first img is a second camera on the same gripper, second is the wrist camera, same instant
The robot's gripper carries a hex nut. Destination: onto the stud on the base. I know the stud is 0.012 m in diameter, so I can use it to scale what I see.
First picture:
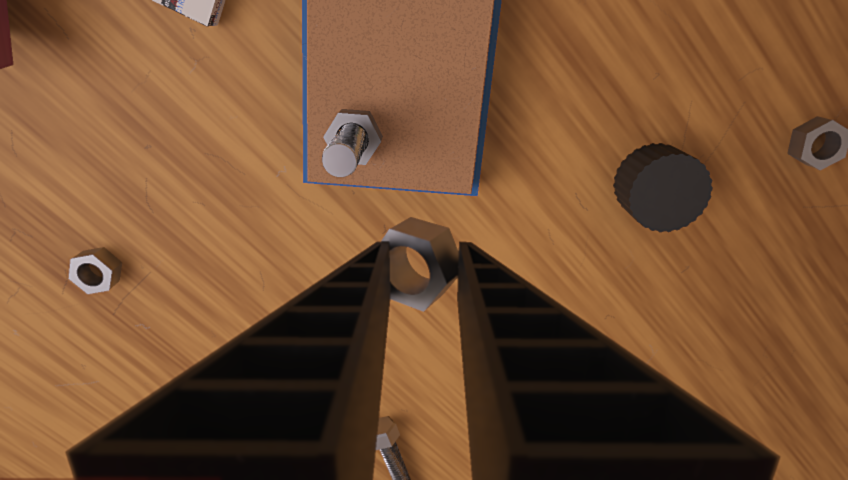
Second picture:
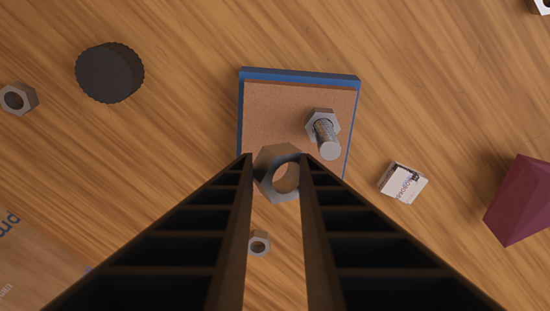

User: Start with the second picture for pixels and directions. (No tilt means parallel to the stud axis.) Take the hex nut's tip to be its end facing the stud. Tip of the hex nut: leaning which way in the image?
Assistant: Left
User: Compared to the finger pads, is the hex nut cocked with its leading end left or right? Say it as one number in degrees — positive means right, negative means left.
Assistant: -30
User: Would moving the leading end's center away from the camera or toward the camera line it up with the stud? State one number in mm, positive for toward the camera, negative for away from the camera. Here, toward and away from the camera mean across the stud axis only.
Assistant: -19.0
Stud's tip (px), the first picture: [339, 160]
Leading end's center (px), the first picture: [427, 255]
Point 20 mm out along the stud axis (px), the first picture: [329, 177]
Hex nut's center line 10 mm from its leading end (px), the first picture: [407, 270]
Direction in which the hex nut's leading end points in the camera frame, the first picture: [0.50, -0.33, 0.80]
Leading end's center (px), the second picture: [273, 167]
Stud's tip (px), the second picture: [330, 151]
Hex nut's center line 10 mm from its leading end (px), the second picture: [287, 178]
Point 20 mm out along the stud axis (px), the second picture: [336, 169]
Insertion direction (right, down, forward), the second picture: [0.01, -0.43, 0.90]
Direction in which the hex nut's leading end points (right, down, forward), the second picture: [-0.49, -0.37, 0.79]
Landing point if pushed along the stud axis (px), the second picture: [274, 126]
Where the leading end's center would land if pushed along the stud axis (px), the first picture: [427, 201]
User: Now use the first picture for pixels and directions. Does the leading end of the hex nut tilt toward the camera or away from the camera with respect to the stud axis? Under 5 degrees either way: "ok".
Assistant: Toward
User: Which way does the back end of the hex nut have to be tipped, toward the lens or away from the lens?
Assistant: Toward the lens
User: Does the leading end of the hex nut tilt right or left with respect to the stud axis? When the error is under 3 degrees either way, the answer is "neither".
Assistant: Right
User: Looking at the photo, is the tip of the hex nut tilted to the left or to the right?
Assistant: To the right.
